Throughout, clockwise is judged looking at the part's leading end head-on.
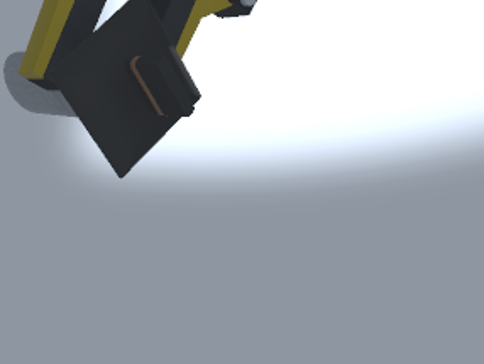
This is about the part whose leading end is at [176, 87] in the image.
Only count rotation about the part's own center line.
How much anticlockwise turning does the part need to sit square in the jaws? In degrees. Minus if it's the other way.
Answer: 25.7
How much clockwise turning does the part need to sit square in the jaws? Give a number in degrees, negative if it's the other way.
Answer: -25.7
